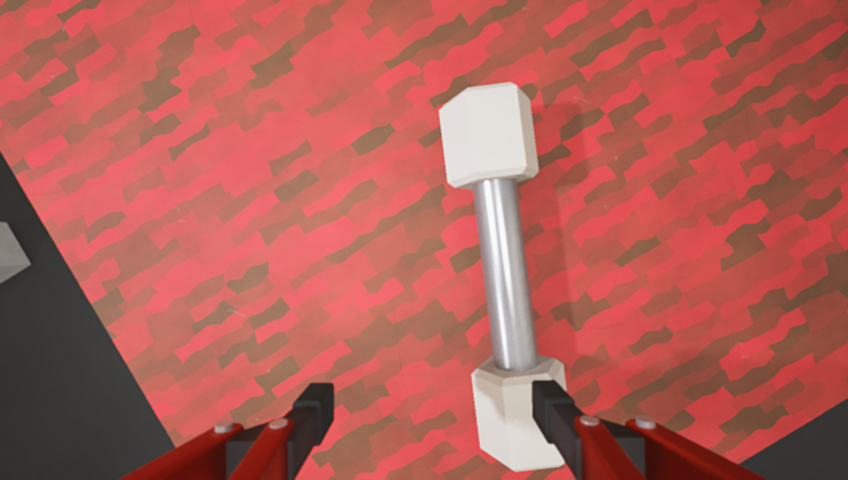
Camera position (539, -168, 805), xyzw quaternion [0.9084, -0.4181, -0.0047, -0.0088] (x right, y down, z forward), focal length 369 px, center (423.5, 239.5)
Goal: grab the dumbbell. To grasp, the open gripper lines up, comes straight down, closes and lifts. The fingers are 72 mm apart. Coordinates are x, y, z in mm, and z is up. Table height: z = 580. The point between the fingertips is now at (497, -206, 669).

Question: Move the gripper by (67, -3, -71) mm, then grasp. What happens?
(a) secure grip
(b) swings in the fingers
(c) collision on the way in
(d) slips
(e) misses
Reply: a
